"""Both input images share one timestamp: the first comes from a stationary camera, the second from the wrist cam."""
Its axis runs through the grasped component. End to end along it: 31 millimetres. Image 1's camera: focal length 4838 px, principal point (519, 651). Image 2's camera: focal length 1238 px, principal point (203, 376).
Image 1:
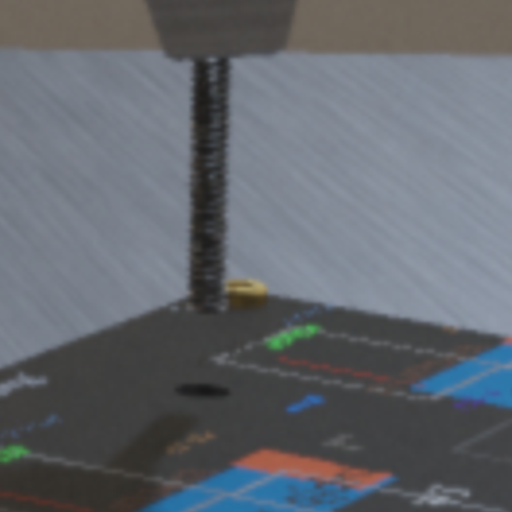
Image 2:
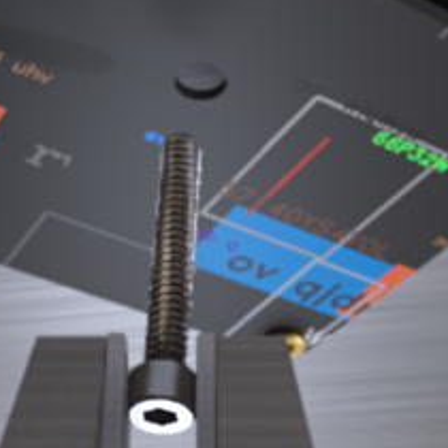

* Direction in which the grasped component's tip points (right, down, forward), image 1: [-0.04, 0.94, 0.33]
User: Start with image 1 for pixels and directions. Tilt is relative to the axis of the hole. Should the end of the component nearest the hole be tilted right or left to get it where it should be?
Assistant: left
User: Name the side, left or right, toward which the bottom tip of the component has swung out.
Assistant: right
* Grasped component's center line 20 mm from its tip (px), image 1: (210, 103)
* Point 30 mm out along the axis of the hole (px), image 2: (194, 327)
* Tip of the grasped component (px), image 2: (181, 145)
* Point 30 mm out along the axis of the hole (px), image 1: (218, 84)
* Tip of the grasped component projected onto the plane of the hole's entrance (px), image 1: (202, 395)
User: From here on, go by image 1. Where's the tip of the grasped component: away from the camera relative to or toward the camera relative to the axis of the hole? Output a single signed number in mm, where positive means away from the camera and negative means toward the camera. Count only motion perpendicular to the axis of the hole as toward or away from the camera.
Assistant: -1.7
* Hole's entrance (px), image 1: (202, 391)
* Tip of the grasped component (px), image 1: (206, 308)
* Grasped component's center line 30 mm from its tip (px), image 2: (161, 402)
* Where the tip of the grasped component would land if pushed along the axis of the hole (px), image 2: (184, 81)
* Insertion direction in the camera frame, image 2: [0.02, -0.87, 0.50]
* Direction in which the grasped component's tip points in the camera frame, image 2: [0.05, -0.85, 0.53]
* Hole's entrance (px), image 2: (200, 82)
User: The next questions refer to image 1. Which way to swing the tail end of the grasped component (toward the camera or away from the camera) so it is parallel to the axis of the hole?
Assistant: Away
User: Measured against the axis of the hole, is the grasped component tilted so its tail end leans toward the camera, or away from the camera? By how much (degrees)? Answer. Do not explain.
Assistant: Toward, 2 degrees
